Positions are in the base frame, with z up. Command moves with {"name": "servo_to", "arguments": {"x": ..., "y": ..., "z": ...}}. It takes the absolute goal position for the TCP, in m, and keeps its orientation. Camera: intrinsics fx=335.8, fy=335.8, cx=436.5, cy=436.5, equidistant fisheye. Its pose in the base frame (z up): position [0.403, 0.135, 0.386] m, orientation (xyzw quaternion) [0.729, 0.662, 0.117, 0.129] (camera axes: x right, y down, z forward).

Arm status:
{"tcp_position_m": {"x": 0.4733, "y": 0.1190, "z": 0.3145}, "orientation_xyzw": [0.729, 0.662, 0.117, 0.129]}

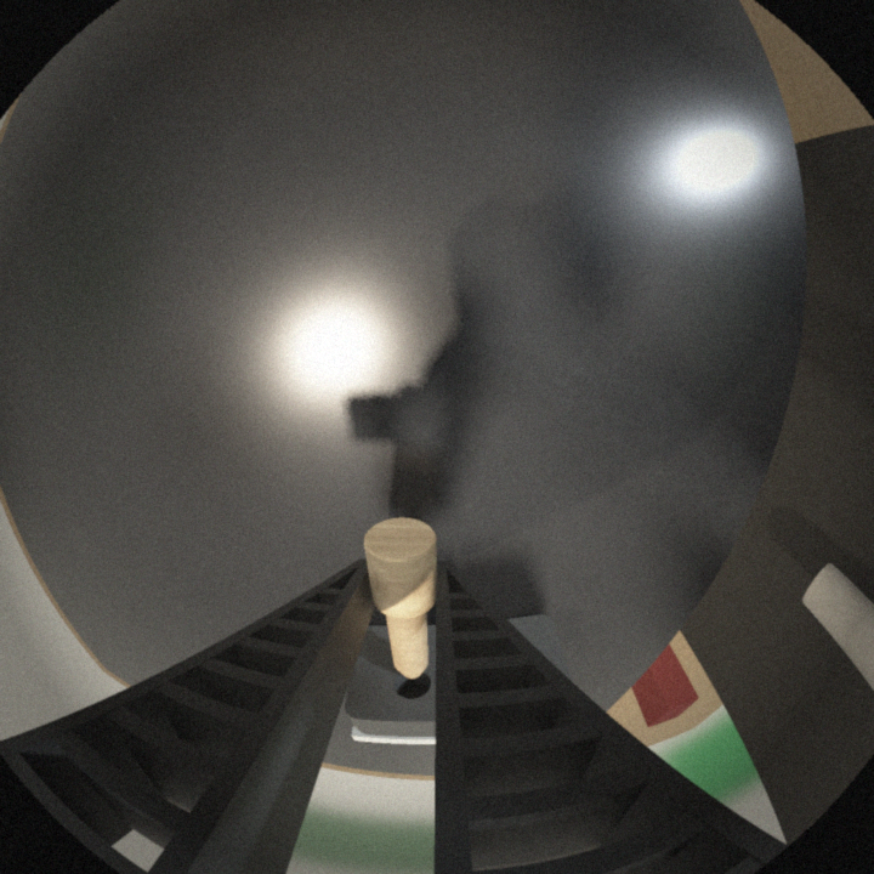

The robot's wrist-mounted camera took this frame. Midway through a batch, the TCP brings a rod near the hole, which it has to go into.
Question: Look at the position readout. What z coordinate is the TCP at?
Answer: 0.3145
